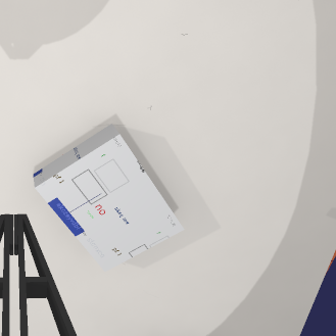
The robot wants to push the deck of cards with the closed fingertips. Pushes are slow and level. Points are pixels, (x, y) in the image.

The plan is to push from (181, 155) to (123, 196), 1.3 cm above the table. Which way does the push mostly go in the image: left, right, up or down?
left

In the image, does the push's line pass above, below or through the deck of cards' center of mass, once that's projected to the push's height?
Through it

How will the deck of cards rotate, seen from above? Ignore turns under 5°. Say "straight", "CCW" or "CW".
straight
